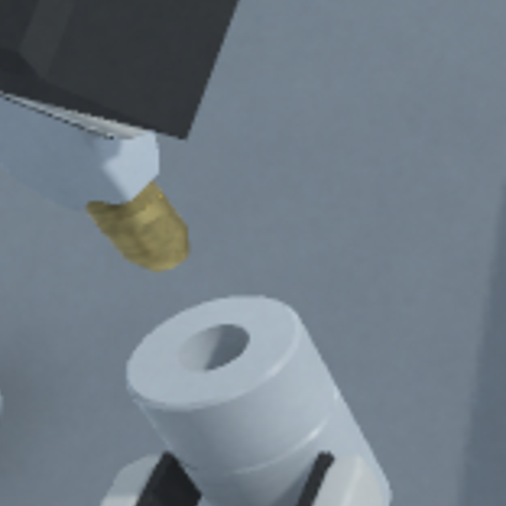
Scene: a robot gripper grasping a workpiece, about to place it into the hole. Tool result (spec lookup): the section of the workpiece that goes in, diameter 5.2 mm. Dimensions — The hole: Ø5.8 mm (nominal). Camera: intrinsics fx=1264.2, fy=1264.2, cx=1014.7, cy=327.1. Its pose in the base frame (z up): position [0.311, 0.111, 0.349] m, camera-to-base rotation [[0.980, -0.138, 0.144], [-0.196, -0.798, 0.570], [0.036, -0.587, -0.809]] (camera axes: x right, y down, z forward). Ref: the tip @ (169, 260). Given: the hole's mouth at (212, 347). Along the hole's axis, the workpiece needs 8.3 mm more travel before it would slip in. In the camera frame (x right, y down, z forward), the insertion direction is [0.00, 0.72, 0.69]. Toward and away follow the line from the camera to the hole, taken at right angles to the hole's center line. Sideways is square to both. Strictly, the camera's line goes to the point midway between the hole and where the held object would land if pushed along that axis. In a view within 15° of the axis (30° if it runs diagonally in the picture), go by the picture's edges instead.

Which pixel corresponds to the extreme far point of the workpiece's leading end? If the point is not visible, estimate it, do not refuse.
(166, 253)

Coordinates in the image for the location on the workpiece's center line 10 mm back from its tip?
(92, 159)

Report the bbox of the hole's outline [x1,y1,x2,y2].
[175, 324, 249, 371]

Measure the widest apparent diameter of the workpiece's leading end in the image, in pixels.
44 px

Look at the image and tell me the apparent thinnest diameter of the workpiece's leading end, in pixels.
16 px

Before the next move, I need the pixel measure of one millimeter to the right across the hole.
13.3

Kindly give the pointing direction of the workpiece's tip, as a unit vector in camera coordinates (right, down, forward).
[0.19, 0.75, 0.63]

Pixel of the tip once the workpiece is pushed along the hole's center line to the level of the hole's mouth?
(213, 331)

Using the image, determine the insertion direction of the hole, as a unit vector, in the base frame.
[0.00, -0.18, -0.98]

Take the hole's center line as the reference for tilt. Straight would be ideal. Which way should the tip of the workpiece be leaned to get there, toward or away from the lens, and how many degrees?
Away from the lens, 10.2°

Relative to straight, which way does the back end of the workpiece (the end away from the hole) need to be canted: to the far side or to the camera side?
Camera side

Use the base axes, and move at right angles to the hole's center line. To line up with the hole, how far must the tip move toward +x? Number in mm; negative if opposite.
0.4

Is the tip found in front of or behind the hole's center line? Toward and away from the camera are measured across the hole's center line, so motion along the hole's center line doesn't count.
Behind

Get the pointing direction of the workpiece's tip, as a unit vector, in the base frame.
[0.17, -0.28, -0.95]

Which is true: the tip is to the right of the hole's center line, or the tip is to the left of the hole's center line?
Right

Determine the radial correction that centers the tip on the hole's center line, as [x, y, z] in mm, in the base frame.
[0.4, -2.1, 0.4]

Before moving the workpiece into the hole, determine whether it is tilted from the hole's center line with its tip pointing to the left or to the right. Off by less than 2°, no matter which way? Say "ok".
Right

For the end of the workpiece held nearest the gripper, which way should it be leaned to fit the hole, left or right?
right
